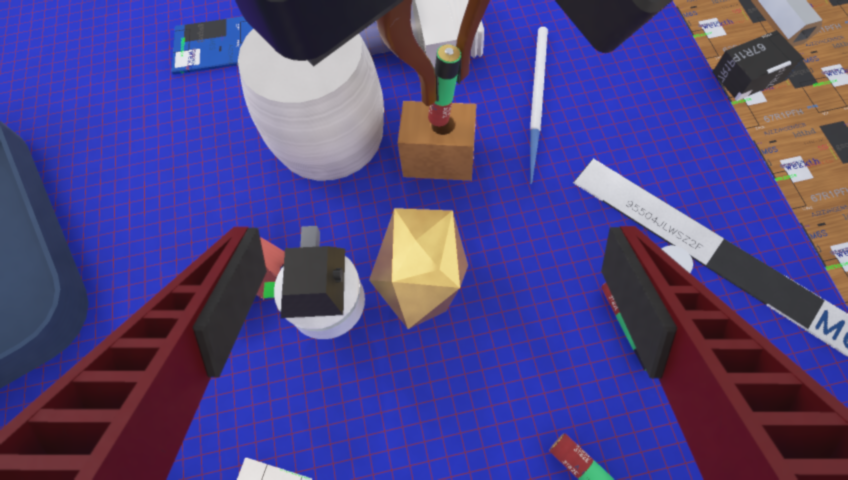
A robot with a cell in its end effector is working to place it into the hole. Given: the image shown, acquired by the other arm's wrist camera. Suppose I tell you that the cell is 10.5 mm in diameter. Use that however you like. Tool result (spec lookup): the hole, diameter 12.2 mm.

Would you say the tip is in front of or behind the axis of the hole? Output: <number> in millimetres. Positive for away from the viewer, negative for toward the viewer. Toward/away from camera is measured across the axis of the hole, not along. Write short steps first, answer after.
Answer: Tip at [438, 118], hole at [443, 124]
Gap along the axis ≈ 6.0 mm
Pushed straight in, it lands at [438, 125]
Its miss has a component of 0.9 px toward the viewer
Scale that way ≈ 1.62 px/mm
Offset = 0.9 / 1.62 = 0.6 mm
Answer: -0.6
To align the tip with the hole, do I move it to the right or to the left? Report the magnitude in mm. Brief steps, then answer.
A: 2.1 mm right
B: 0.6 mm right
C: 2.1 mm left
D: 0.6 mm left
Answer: Tip at [438, 118], hole at [443, 124]
Gap along the axis ≈ 6.0 mm
Pushed straight in, it lands at [438, 125]
Its miss has a component of 4.2 px to the left
Scale that way ≈ 1.97 px/mm
Offset = 4.2 / 1.97 = 2.1 mm
Answer: A
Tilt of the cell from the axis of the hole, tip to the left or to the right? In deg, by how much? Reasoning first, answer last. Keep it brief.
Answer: Tip at [438, 118]
30 mm back along its center line: [445, 75]
If it were straight, that would be at [436, 77]
The difference has a component of 8.6 px to the right
At about 2.23 px/mm, that's 8.6 / 2.23 = 3.9 mm
Its top leans asin(3.9 / 30) = 7° that way, so its tip points to the left
Answer: 7 degrees left
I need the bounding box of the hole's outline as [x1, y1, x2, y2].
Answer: [431, 114, 454, 134]
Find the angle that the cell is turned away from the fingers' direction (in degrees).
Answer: 9
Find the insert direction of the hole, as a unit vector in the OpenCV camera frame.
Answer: [0.05, 0.41, 0.91]
